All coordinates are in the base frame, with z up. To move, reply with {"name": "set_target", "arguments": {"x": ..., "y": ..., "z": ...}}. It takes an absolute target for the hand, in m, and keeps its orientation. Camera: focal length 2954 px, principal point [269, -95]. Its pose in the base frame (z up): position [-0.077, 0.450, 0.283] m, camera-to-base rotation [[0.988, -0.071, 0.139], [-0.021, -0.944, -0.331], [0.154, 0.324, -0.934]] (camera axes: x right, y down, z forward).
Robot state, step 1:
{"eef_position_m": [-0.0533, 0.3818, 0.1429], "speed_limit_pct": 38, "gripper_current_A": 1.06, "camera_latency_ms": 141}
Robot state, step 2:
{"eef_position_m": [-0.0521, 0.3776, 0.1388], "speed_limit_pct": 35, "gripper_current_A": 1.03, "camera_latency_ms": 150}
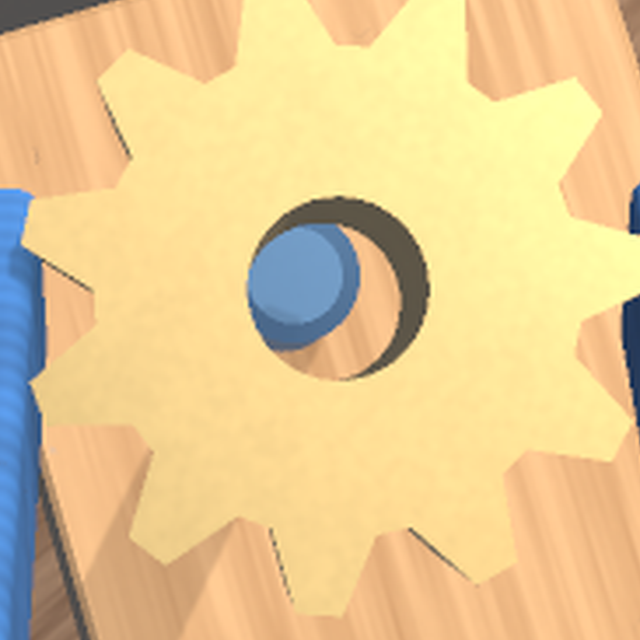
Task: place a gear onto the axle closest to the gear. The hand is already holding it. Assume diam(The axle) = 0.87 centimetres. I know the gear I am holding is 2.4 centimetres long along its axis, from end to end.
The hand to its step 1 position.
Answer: {"name": "set_target", "arguments": {"x": -0.0533, "y": 0.3818, "z": 0.1429}}
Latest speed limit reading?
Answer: 35%
